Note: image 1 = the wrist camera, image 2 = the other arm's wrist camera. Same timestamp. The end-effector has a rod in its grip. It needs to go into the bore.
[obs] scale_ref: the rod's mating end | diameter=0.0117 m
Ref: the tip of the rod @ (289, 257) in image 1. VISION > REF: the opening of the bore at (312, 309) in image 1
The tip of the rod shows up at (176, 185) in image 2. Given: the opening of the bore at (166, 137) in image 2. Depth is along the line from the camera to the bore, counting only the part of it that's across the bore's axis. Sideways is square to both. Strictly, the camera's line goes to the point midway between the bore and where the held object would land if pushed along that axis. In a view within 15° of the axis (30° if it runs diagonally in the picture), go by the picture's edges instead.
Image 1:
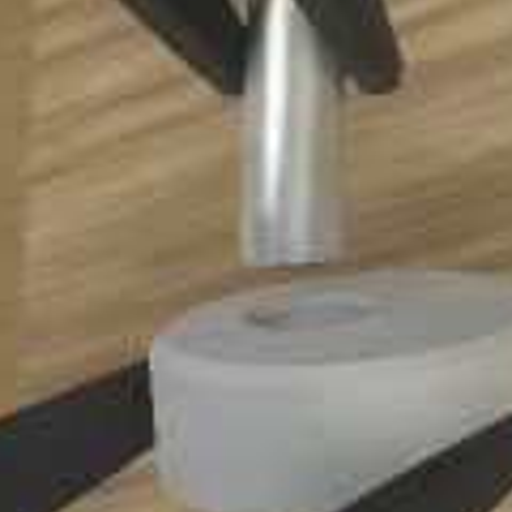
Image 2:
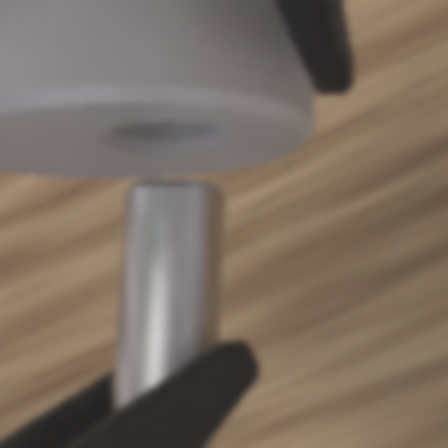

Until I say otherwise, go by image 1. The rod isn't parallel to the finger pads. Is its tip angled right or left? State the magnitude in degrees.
left, 6 degrees
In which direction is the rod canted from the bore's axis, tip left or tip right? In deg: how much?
left, 5 degrees
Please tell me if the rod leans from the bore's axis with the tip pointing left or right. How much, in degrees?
left, 5 degrees
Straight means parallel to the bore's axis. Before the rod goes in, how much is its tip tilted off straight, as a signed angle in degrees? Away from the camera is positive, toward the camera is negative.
+2°
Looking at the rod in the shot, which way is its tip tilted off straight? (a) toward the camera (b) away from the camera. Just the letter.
b
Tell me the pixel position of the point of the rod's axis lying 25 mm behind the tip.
(298, 51)
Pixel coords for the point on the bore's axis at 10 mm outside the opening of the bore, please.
(307, 229)
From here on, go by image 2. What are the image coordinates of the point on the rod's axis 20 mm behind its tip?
(167, 351)
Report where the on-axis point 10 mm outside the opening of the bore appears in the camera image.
(166, 216)
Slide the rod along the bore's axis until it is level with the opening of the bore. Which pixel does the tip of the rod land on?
(176, 133)
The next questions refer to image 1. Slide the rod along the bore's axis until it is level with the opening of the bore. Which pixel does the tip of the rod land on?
(293, 310)
